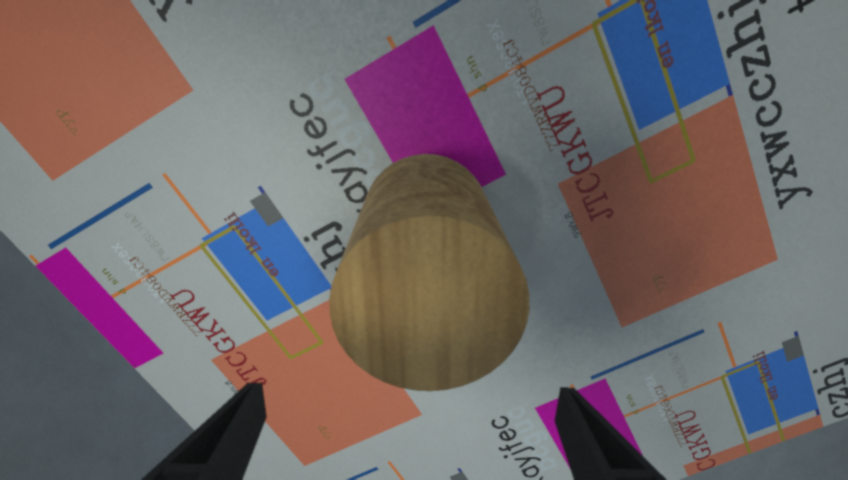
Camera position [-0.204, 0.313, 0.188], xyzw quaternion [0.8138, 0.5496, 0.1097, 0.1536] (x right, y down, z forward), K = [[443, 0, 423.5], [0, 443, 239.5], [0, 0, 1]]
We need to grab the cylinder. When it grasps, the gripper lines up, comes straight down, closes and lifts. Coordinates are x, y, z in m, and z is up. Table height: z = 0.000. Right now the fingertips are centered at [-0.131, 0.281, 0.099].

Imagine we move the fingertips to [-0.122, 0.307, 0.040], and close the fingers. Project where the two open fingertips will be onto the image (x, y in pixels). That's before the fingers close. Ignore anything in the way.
[387, 286] and [584, 289]

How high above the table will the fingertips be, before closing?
0.040 m

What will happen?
A finger hits the cylinder on the way in.

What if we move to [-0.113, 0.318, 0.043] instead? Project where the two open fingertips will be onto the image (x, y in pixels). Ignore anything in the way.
[424, 299] and [622, 303]

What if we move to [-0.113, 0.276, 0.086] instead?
[292, 418] and [542, 421]

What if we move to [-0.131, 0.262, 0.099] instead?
[198, 422] and [485, 426]

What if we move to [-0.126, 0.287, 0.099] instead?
[295, 405] and [585, 409]
